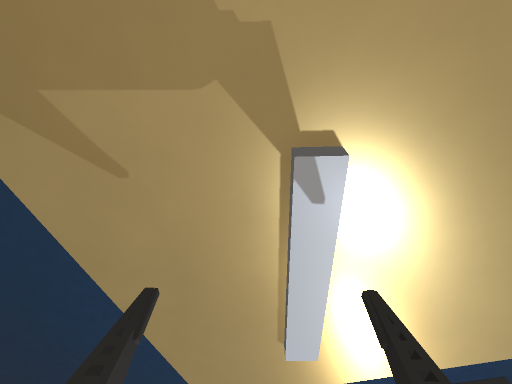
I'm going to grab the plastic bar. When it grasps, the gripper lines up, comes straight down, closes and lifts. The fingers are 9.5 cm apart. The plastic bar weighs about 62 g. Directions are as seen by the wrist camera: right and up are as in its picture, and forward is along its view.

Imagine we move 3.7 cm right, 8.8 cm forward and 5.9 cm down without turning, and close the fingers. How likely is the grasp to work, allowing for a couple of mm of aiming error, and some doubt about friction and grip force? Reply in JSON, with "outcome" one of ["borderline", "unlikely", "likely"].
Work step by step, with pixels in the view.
Open fingertips: [245, 322] and [363, 324]
Their height above the table: 0.5 cm
Way in: clear.
The fingers overlap it by 0.9 cm from their tips.
Width at the pads: 2.7 cm
Once gripped, the pads press on it head-on.
Weight: about 62 g
Center of mass: [307, 277], 5.4 cm horizontally from the middle of where it's gripped
The pads can hold that.
Answer: {"outcome": "likely"}

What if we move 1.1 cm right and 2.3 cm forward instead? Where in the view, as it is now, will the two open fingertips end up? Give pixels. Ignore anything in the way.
[194, 275] and [365, 277]

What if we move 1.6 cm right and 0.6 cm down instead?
[193, 304] and [396, 306]

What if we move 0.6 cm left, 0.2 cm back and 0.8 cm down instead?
[145, 309] and [351, 312]

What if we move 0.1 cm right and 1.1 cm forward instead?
[169, 282] and [356, 285]
